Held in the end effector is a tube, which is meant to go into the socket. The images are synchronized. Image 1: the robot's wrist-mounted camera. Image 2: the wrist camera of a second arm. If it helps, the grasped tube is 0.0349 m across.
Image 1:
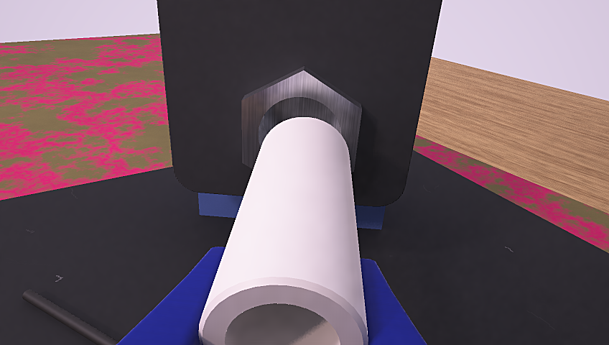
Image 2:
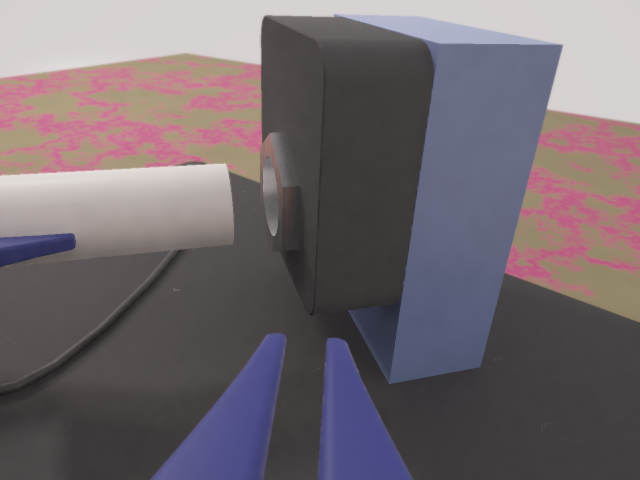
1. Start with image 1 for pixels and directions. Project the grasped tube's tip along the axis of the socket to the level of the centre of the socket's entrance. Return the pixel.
(306, 140)

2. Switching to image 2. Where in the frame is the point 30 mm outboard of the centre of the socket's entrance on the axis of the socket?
(201, 201)

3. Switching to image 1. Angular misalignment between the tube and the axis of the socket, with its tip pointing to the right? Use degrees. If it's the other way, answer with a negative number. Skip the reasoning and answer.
0

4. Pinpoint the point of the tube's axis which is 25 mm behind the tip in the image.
(300, 191)

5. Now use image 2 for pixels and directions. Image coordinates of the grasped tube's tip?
(228, 204)

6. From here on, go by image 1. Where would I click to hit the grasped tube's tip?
(304, 159)

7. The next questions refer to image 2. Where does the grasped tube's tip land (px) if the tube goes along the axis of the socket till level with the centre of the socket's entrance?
(271, 201)

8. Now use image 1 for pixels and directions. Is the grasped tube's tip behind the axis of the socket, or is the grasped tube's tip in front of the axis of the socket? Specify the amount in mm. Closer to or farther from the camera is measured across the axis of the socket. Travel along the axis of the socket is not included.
0.9 mm behind

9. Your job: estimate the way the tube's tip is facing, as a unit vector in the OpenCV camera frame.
[0.05, -0.46, 0.89]

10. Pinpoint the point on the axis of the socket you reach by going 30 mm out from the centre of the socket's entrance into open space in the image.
(294, 169)

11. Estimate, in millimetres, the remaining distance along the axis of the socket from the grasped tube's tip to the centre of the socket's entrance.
19.0 mm

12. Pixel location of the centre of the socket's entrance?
(299, 137)

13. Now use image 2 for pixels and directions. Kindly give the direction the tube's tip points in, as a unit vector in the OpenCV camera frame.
[0.96, -0.10, 0.27]

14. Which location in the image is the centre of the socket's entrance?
(270, 196)
